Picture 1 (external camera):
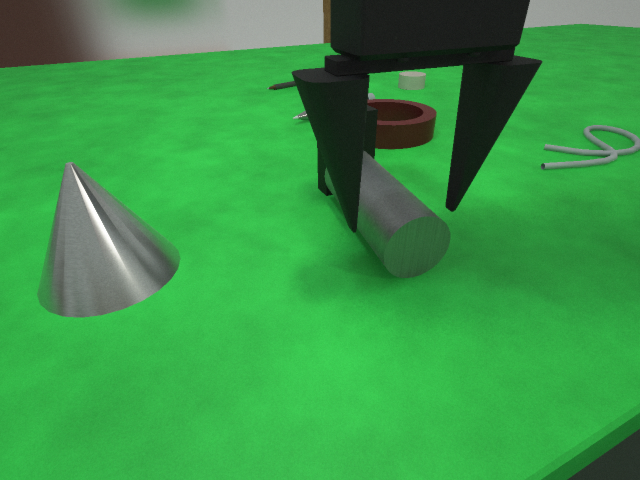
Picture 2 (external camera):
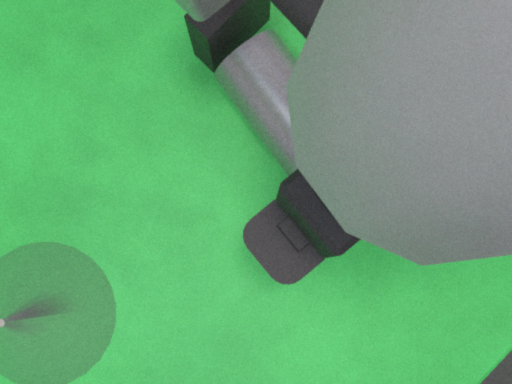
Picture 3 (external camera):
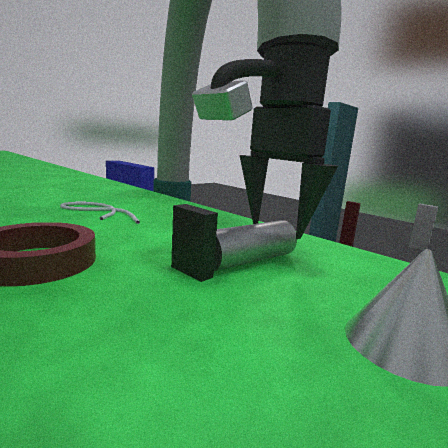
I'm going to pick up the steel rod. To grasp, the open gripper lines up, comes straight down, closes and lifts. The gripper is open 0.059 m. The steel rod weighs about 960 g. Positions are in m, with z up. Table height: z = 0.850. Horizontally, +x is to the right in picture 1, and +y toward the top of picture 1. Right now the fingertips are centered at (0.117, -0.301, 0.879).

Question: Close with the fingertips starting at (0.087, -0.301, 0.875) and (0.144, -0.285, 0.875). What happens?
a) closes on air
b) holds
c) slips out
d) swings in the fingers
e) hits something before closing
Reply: c
